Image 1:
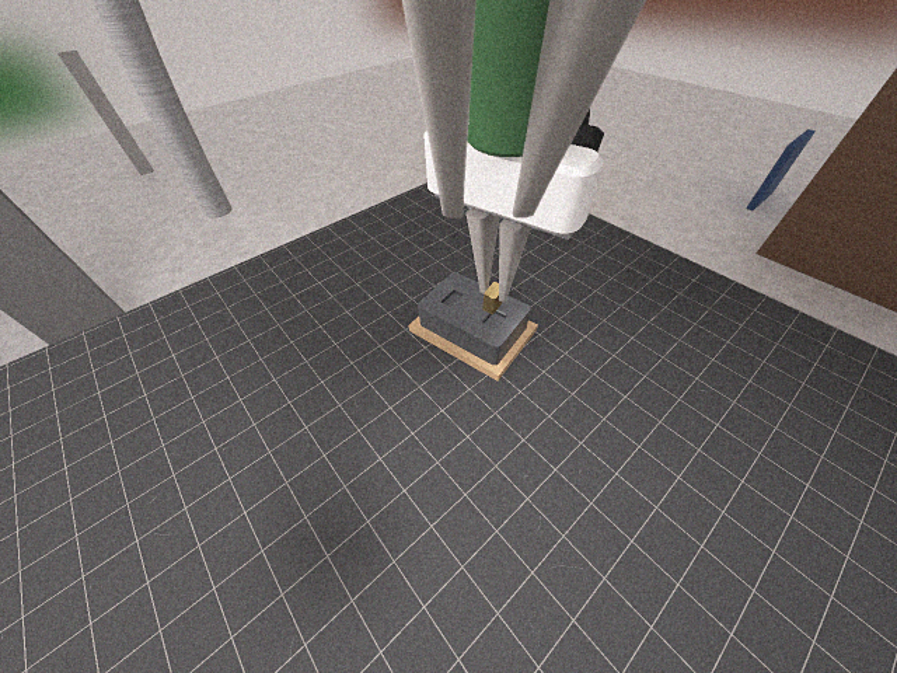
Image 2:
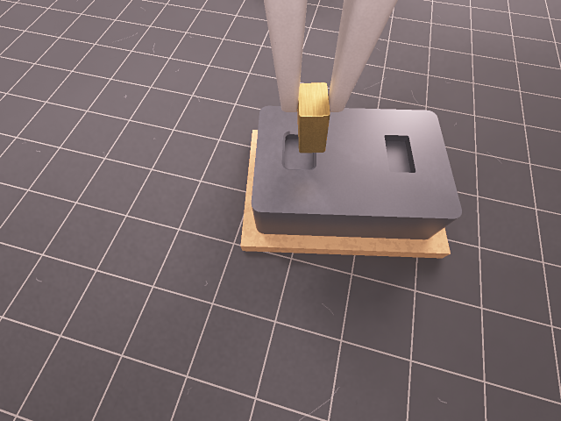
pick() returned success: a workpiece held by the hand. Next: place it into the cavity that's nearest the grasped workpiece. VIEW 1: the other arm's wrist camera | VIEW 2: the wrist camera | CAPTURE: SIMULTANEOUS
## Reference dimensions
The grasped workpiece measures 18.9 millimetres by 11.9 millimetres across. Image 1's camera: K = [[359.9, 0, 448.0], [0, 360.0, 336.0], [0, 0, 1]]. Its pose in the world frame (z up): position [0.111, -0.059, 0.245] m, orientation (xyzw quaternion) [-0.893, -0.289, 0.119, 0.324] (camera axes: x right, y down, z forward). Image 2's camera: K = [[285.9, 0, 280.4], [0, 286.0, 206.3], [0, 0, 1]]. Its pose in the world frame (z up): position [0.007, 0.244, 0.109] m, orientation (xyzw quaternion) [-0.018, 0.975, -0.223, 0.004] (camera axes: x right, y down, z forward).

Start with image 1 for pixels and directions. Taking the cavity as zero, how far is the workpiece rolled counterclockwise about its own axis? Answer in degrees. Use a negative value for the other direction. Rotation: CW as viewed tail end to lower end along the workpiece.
+2
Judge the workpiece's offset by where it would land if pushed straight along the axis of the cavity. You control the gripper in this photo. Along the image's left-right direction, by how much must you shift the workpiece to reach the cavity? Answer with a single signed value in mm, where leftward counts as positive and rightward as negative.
-3 mm
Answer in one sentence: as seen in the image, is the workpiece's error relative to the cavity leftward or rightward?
Its error is leftward.
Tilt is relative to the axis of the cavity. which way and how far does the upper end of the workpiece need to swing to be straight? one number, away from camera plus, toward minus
+4°
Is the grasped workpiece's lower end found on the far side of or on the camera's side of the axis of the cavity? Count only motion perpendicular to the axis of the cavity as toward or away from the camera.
Far side
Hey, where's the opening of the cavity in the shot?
(494, 318)
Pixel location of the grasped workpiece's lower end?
(492, 306)
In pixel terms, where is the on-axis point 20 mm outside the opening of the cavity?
(496, 303)
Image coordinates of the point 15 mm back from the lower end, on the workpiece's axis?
(493, 295)
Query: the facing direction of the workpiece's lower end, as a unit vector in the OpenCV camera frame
[0.01, 0.59, 0.81]
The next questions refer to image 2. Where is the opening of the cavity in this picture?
(299, 150)
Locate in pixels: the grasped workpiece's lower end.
(311, 136)
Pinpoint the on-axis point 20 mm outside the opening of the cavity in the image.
(301, 122)
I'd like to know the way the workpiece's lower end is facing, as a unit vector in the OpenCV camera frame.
[0.05, 0.48, 0.88]
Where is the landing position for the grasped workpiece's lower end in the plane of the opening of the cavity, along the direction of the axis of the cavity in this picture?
(308, 153)
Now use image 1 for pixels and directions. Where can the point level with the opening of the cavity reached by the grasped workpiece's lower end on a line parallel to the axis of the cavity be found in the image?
(491, 315)
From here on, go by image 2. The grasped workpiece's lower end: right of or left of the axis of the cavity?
Right
